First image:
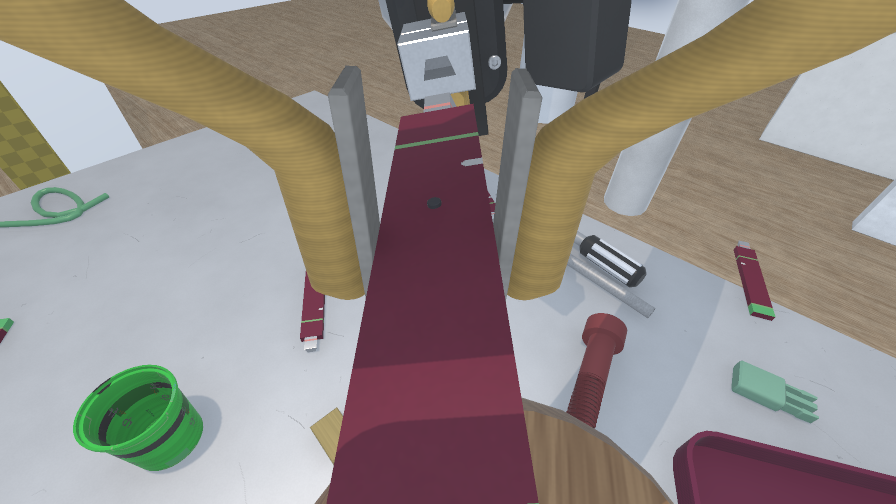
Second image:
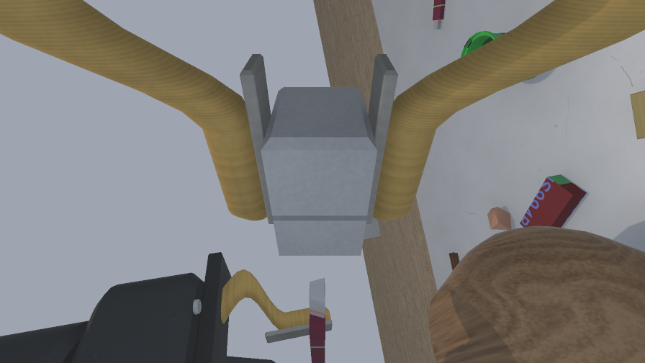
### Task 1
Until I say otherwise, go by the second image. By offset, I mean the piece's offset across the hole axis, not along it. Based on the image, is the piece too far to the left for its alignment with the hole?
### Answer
Yes
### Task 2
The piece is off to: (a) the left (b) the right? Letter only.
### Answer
a
